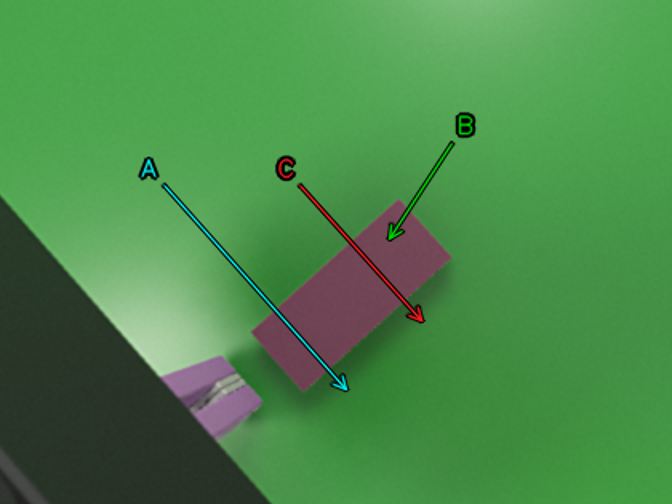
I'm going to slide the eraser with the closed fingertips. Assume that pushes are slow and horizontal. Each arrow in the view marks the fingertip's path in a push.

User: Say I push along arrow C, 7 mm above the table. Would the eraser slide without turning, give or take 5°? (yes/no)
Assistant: no
